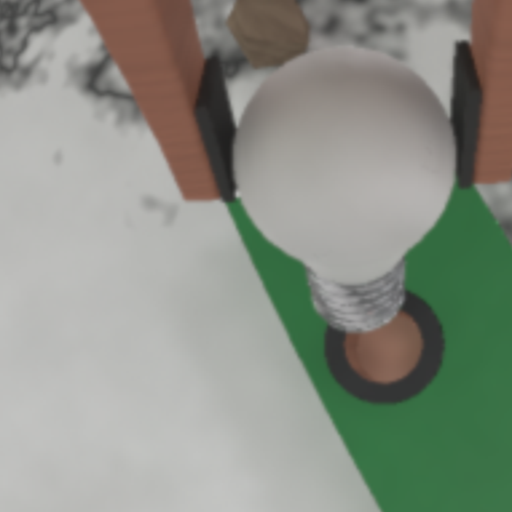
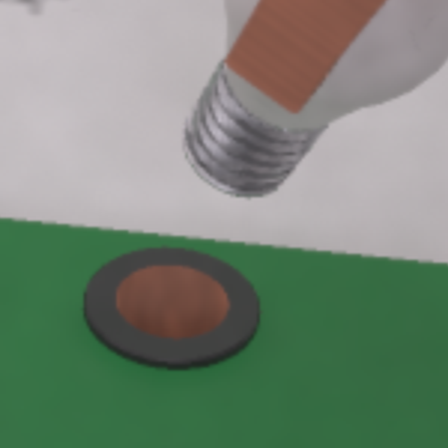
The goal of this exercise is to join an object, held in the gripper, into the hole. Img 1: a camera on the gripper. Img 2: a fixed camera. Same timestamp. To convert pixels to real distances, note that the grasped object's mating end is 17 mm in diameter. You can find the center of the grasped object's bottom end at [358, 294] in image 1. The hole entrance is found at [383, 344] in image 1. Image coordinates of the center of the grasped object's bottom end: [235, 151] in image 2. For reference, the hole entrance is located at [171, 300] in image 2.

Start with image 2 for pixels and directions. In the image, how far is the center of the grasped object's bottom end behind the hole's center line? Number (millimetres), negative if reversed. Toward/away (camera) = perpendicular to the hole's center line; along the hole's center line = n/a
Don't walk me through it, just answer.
-3
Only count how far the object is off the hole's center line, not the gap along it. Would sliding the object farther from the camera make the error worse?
No
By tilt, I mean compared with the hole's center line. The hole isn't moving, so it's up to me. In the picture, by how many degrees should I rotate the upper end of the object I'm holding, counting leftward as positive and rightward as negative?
18°
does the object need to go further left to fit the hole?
yes
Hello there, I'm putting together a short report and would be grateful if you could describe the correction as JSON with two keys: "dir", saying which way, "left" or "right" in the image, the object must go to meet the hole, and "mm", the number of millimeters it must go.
{"dir": "left", "mm": 7}
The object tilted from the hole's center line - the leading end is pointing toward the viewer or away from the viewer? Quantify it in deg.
away, 16°
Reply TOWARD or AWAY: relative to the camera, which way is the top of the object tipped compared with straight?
TOWARD
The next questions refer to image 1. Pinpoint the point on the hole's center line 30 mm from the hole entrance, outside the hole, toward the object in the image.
[362, 333]
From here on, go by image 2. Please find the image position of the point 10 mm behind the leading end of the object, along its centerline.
[263, 109]
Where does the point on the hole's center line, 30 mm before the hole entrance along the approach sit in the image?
[189, 142]
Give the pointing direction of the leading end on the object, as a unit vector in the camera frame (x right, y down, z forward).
[-0.23, 0.45, 0.86]
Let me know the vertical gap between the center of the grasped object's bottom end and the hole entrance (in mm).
31 mm
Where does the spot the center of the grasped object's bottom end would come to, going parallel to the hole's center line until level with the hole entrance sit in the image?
[212, 317]
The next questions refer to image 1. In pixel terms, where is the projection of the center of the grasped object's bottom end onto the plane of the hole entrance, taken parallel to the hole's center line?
[380, 313]
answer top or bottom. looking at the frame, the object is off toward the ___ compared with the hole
top
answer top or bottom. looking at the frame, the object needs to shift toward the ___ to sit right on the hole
bottom
